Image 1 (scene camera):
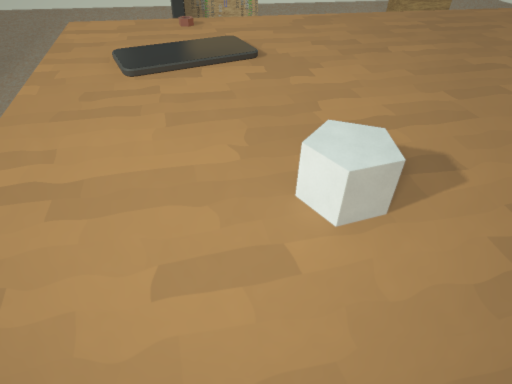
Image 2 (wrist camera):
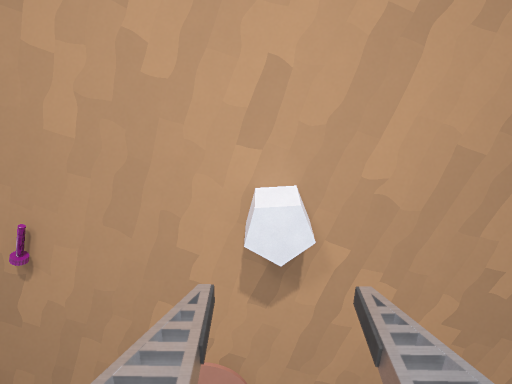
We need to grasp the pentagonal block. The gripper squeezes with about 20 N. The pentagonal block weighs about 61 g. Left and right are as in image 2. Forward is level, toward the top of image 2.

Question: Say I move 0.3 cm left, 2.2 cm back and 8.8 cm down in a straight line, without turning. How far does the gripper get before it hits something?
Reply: All the way
